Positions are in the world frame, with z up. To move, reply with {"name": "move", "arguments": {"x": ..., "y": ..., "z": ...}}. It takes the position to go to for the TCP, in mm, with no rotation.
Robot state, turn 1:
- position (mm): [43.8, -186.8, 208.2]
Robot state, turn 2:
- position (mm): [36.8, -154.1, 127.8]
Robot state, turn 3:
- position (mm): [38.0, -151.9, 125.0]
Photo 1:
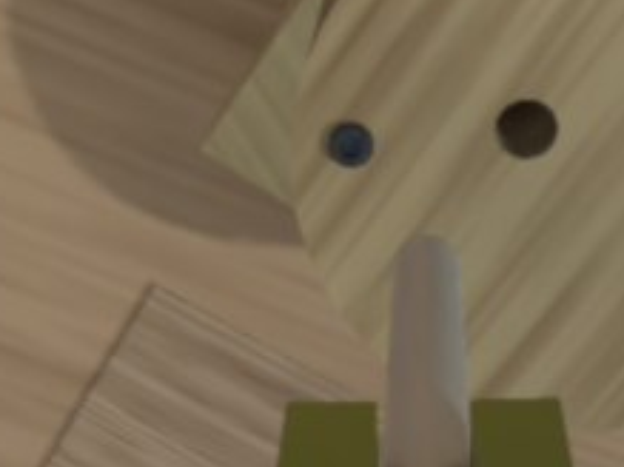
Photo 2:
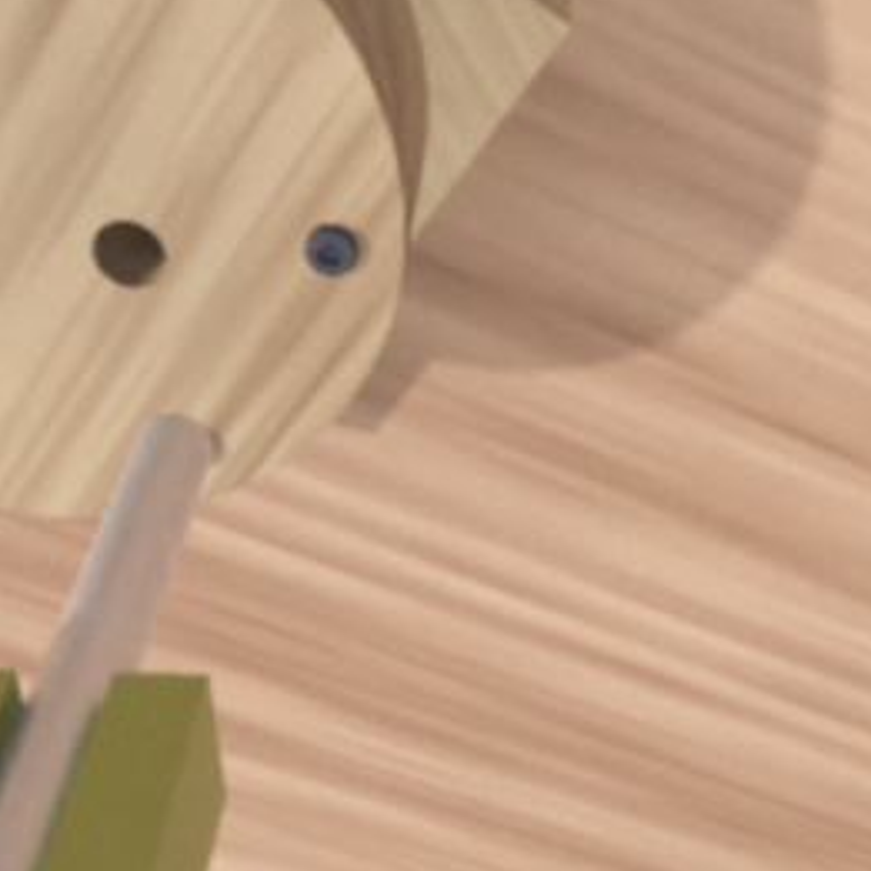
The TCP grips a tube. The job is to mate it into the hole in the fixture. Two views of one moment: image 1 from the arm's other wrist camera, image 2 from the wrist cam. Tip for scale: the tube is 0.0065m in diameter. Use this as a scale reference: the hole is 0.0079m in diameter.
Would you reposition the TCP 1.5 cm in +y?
{"name": "move", "arguments": {"x": 38.0, "y": -136.9, "z": 125.0}}
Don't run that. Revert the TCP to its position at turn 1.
{"name": "move", "arguments": {"x": 43.8, "y": -186.8, "z": 208.2}}
